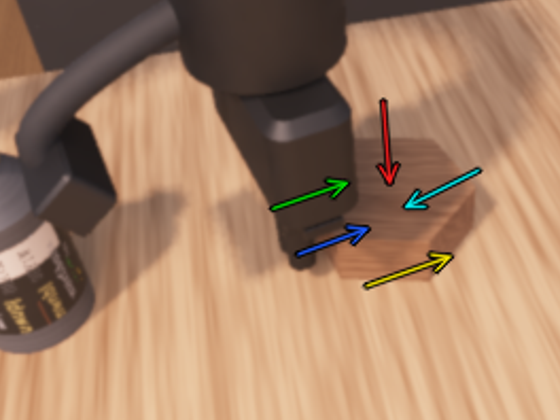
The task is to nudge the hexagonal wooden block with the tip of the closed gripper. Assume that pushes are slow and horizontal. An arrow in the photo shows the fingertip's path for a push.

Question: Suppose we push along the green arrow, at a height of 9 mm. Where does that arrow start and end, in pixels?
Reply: From [272, 208] to [346, 183]

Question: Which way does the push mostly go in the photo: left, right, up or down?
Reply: right

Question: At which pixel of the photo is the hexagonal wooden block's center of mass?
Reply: [388, 206]

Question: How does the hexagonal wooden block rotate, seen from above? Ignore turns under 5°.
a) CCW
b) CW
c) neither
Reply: b
